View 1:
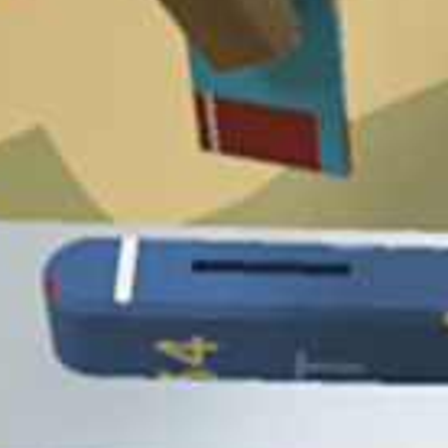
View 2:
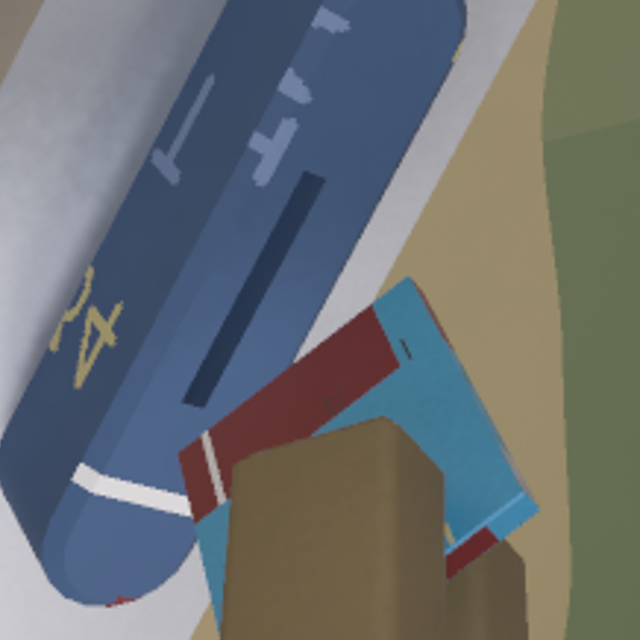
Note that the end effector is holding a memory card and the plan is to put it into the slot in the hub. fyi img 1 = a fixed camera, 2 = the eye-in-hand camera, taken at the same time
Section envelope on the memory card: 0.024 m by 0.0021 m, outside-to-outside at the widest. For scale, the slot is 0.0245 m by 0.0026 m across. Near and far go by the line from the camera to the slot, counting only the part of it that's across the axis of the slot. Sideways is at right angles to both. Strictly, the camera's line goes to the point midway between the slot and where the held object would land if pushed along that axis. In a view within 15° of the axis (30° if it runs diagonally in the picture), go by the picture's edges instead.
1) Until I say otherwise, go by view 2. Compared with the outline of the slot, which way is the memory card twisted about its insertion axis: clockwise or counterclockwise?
It's twisted clockwise.
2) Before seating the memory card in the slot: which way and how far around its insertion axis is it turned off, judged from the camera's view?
clockwise 23°
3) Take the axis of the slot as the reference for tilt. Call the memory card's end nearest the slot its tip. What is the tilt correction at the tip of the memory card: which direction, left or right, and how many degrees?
Left, 10°
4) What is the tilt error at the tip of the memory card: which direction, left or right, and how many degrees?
Right, 10°
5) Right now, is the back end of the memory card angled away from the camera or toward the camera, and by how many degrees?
Toward the camera, 10 degrees
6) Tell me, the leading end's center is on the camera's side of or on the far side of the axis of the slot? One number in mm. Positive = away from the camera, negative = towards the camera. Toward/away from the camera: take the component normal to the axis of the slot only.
-4
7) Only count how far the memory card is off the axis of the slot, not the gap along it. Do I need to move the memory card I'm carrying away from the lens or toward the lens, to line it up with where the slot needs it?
I need to move it away from the lens.
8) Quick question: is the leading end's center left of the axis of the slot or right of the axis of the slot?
left
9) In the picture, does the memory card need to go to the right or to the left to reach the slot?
It needs to go to the right.
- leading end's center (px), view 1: (274, 161)
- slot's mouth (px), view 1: (270, 267)
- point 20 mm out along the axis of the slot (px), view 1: (270, 176)
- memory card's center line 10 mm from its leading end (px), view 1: (268, 102)
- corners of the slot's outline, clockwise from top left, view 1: (191, 259), (350, 263), (350, 276), (190, 271)
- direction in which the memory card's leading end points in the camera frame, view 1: [0.07, 0.81, 0.59]
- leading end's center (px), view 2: (299, 371)
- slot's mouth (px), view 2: (253, 291)
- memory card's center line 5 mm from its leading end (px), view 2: (311, 402)
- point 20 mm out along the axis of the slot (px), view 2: (349, 400)
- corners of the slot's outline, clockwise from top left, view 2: (304, 170), (326, 179), (204, 409), (180, 402)
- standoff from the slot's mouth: 18 mm
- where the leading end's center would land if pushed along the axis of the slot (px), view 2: (215, 272)
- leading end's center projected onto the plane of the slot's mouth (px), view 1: (275, 245)
